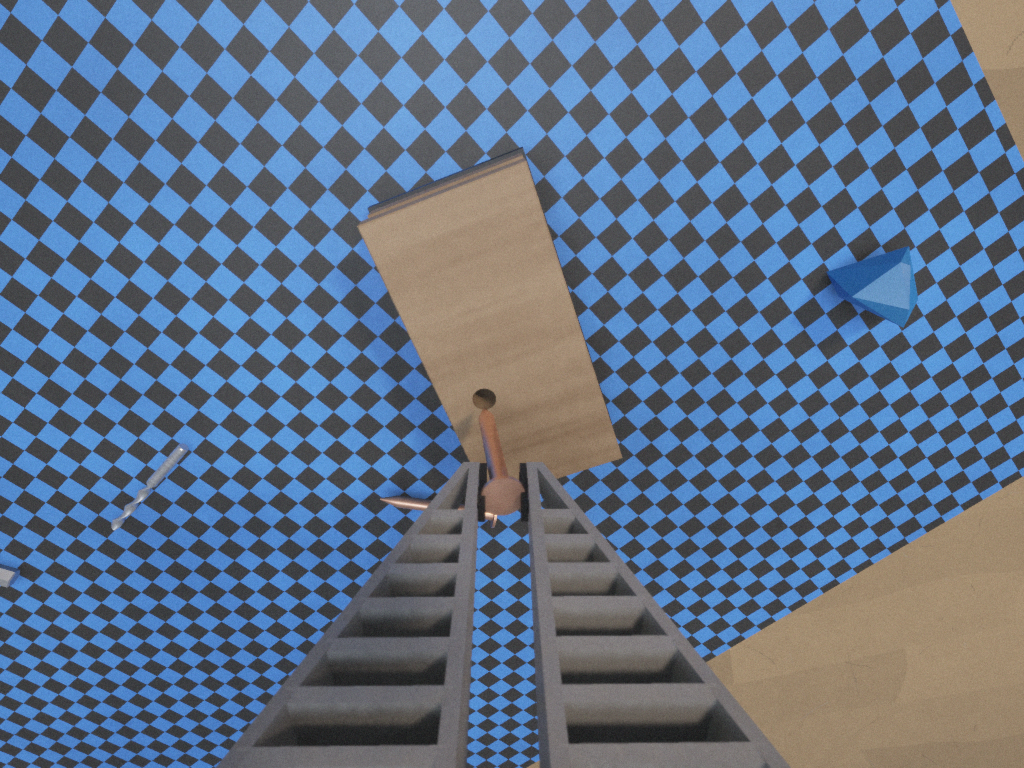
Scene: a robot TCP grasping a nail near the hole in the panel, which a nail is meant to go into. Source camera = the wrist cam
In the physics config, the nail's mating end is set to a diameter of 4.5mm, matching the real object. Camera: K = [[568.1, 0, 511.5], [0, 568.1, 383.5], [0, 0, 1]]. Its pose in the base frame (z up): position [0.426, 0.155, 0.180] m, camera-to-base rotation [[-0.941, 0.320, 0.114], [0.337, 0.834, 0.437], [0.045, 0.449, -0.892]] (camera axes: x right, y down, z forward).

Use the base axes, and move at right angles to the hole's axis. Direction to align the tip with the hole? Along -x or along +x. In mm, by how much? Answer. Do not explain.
0.2 mm +x
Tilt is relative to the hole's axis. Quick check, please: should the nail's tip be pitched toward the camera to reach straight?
Yes
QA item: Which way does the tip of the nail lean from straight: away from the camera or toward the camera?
The tip leans 2.8° away from the camera.
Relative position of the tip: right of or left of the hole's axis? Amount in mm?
0.0 mm
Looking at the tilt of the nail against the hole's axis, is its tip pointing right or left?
Left
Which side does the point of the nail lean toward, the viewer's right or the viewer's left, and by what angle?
The viewer's left, 5.4°
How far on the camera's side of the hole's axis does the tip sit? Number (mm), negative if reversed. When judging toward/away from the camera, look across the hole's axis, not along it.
0.6
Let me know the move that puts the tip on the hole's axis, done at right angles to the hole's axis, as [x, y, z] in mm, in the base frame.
[0.2, 0.6, 0.0]
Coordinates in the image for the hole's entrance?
(484, 399)
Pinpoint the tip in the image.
(484, 408)
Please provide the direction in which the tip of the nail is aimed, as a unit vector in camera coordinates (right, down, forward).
[-0.14, -0.40, 0.90]
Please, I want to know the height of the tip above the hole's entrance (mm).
6.7
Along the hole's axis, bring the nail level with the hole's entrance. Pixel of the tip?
(484, 397)
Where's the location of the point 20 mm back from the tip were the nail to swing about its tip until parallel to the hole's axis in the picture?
(484, 445)
